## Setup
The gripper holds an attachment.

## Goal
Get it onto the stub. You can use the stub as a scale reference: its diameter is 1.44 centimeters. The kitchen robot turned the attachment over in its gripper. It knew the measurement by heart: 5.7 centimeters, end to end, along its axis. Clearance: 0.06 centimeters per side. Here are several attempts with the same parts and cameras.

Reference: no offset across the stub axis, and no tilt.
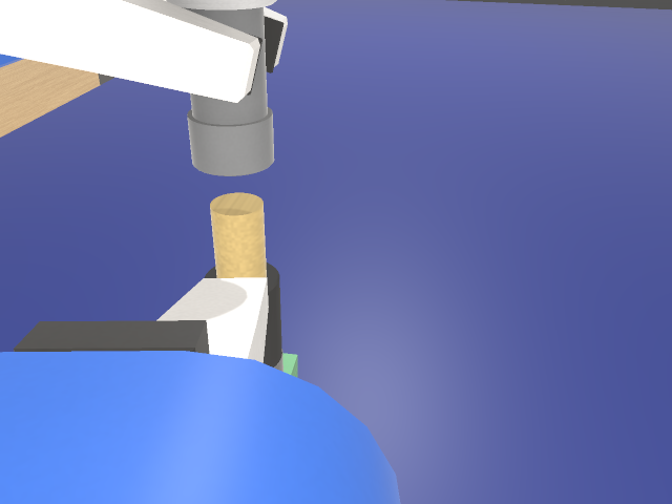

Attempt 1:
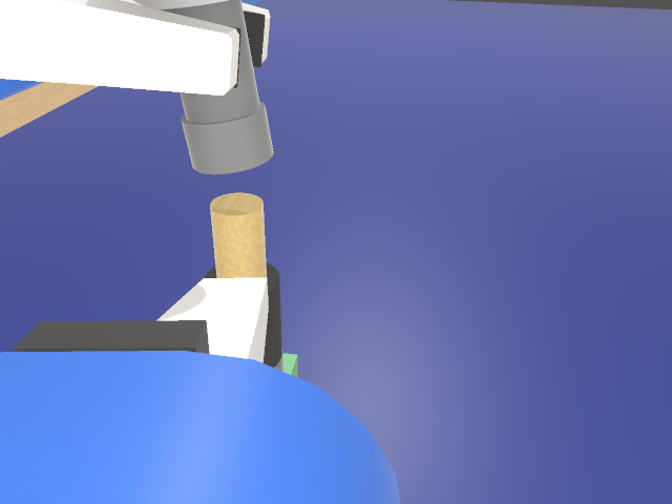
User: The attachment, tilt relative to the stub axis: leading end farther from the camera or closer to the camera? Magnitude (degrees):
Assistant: 3° closer
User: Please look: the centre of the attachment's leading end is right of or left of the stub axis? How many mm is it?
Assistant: 0.1 mm left
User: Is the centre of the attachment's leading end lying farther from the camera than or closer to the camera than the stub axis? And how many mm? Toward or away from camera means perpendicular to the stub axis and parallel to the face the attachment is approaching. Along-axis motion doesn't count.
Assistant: 0.2 mm closer

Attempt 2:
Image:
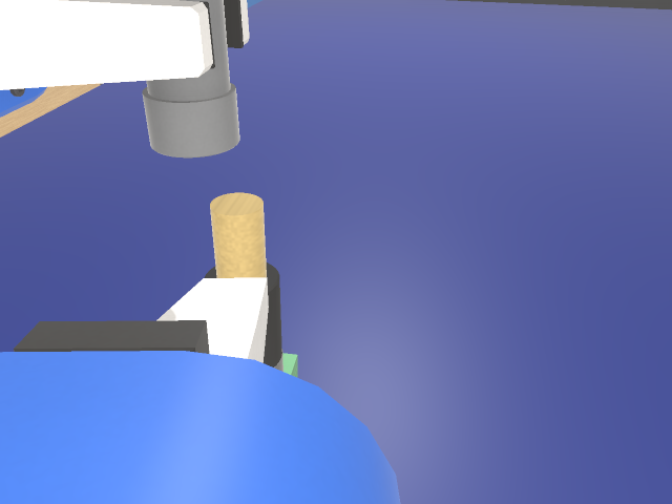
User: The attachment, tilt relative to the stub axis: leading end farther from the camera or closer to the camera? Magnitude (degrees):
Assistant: 0°
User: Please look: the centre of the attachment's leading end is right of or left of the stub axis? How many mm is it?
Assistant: 9.0 mm left
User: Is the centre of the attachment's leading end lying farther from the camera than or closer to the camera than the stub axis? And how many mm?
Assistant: 6.9 mm closer

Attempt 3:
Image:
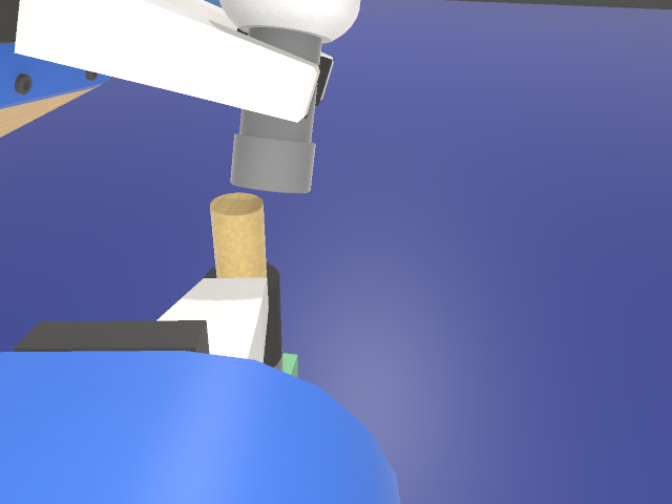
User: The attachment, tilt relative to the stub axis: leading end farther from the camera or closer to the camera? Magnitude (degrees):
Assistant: 18° closer
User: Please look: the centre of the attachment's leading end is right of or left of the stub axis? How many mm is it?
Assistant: 9.2 mm right
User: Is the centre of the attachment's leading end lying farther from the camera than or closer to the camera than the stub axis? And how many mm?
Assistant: 2.9 mm closer

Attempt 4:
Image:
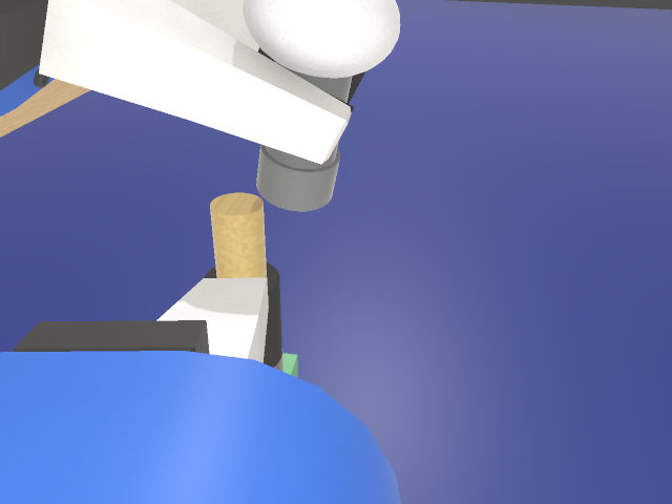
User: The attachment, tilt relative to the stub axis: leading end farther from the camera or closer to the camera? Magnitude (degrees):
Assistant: 11° farther
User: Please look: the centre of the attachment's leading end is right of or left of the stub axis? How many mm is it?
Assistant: 16.0 mm right
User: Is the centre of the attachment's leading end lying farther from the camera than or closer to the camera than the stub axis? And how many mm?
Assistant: 3.0 mm farther

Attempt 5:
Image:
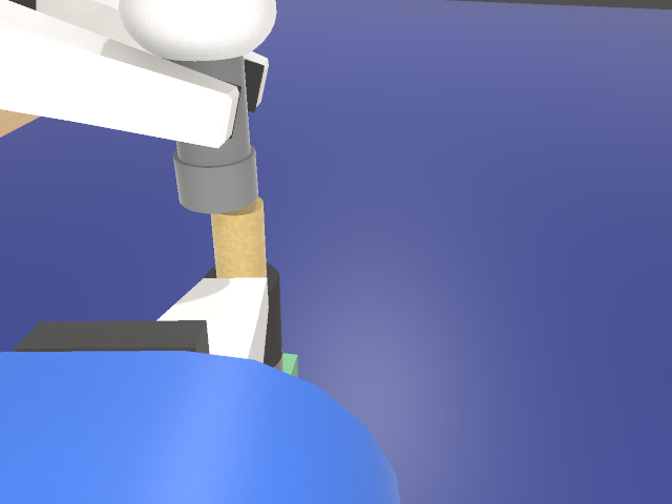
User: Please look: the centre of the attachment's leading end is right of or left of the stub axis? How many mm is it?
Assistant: 4.6 mm left
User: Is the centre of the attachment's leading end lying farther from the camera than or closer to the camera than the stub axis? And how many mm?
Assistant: 1.9 mm farther

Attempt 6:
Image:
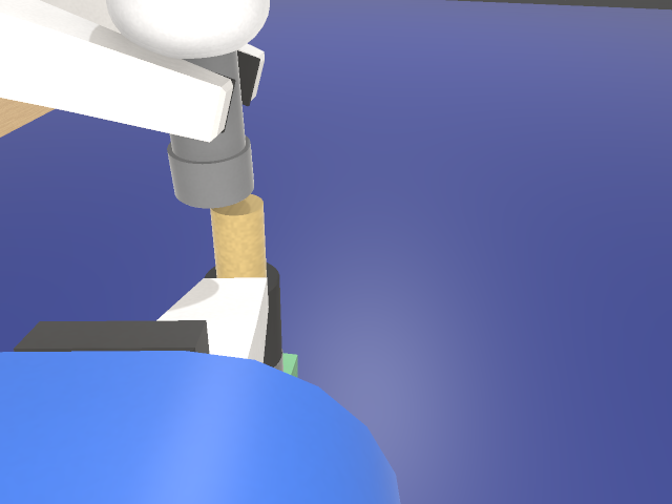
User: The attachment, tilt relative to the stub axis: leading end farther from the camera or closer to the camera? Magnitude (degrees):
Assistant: 5° farther
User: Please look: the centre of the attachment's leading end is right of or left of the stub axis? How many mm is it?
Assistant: 5.5 mm left
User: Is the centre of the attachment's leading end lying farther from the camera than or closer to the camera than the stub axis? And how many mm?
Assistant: 2.1 mm farther
